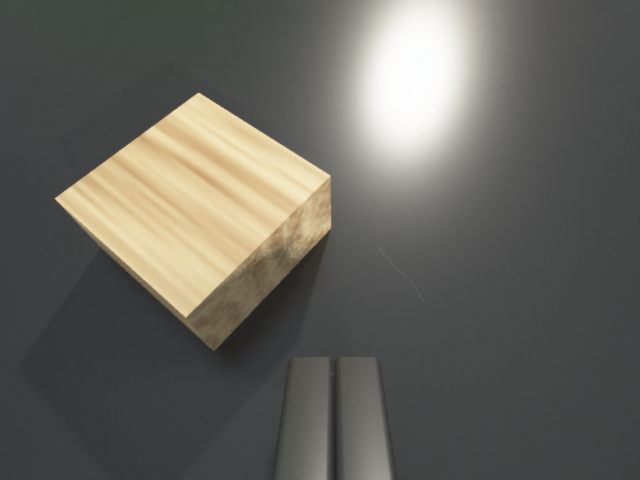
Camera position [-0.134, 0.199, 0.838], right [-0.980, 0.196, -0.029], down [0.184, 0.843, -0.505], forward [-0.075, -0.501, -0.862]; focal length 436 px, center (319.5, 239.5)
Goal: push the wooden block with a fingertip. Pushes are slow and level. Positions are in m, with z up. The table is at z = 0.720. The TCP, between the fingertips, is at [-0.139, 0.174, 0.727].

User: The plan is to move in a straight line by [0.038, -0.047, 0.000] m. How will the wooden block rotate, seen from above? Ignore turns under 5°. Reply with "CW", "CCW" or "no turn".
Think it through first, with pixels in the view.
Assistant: The push goes from [334, 376] to [173, 244].
In the view, it goes mostly left.
The center of mass is at [205, 214]. Projected to the push's height, it's at [210, 225].
The push's line passes below the center of mass.
Pushing left, below the center of mass, turns it clockwise.
Answer: CW
